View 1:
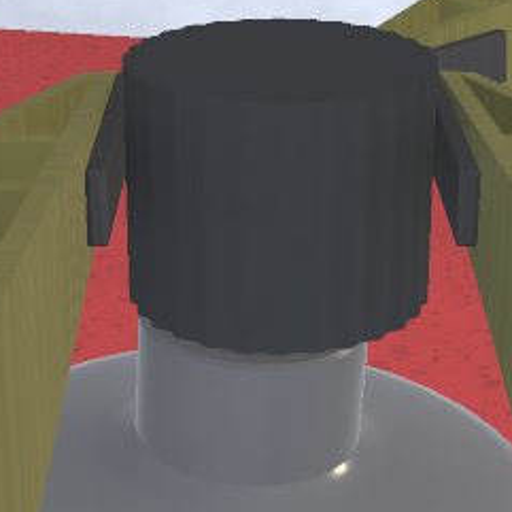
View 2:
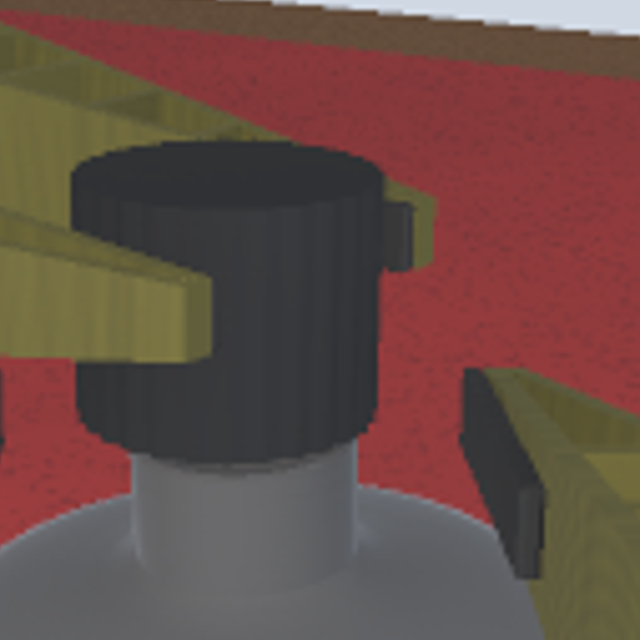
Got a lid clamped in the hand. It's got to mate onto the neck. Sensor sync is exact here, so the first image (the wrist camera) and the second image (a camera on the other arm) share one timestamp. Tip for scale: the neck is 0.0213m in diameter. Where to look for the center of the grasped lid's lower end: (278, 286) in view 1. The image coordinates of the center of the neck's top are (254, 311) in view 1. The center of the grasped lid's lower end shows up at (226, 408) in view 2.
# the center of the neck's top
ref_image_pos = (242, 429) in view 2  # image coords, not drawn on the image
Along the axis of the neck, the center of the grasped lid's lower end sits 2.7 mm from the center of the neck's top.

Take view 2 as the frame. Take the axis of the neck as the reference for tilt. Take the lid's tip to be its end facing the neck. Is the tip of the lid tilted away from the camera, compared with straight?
No
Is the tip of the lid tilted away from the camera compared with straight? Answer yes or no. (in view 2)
no
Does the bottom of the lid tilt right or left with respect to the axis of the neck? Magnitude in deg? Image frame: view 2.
left, 2.5°
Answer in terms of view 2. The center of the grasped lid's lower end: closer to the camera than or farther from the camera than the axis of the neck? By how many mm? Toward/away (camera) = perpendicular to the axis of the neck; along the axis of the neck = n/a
closer, 1.5 mm
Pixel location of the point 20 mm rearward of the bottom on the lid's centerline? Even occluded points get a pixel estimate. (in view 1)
(279, 77)
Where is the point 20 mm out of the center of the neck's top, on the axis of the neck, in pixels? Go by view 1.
(267, 106)
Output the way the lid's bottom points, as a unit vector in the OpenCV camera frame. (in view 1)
[0.00, 0.95, 0.32]
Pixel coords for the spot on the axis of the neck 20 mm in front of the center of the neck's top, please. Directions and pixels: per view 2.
(234, 220)
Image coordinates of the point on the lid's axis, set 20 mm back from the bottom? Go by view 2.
(227, 193)
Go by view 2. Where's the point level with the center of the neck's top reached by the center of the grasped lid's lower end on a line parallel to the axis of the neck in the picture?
(227, 436)
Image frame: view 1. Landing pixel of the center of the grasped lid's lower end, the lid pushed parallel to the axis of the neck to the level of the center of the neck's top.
(276, 313)
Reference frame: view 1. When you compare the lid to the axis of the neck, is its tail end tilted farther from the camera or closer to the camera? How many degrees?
farther, 0.5°
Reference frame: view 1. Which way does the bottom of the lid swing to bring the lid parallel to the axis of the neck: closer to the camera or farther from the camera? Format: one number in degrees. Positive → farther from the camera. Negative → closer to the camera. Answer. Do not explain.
0.5
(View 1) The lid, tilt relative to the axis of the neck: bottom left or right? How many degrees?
right, 3.3°
